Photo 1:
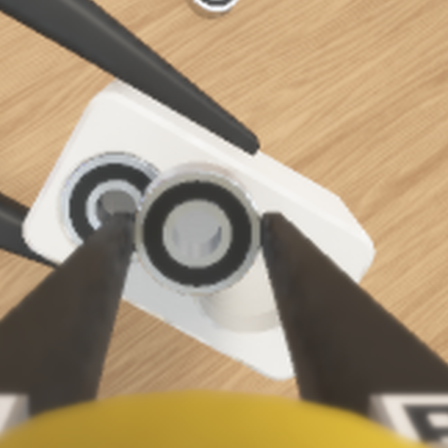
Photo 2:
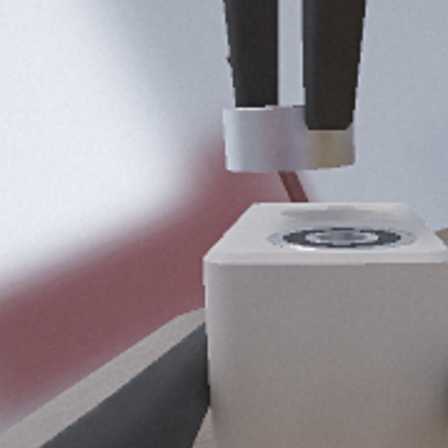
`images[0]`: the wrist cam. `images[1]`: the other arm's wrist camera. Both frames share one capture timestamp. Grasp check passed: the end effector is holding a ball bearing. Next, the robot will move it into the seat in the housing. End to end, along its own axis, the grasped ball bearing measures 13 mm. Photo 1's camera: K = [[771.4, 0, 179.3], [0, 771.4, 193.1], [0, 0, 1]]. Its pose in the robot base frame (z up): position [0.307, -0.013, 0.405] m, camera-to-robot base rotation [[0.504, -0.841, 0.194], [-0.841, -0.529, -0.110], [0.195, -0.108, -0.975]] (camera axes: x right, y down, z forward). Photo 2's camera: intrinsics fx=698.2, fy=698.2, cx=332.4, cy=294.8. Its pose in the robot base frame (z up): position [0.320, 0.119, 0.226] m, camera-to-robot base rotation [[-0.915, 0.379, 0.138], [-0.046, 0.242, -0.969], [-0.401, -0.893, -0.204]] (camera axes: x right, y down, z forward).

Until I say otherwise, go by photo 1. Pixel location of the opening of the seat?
x=249, y=283
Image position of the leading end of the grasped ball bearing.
x=197, y=221
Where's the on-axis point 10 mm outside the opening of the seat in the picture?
x=252, y=297
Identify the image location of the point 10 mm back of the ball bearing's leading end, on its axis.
x=197, y=231
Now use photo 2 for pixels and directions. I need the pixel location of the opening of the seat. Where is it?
x=339, y=212
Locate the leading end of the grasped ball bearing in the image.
x=291, y=165
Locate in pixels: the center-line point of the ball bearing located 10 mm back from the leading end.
x=288, y=120
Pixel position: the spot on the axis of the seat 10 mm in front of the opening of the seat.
x=339, y=174
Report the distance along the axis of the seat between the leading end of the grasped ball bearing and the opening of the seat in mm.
13.6 mm
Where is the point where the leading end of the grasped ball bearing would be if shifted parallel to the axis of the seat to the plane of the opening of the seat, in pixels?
x=292, y=225
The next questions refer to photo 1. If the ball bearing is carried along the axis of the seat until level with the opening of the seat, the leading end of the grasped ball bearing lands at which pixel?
x=197, y=206
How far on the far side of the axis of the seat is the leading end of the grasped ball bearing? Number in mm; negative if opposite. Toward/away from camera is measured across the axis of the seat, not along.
-22.4
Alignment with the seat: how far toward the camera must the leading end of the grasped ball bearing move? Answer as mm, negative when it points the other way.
-22.4
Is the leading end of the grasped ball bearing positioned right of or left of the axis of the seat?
left
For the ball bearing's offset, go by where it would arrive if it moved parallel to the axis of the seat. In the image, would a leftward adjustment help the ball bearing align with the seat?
No
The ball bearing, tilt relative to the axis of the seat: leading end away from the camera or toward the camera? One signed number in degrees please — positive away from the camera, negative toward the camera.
3
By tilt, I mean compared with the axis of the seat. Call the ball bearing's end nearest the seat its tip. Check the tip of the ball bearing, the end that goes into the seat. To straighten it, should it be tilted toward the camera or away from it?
Toward the camera
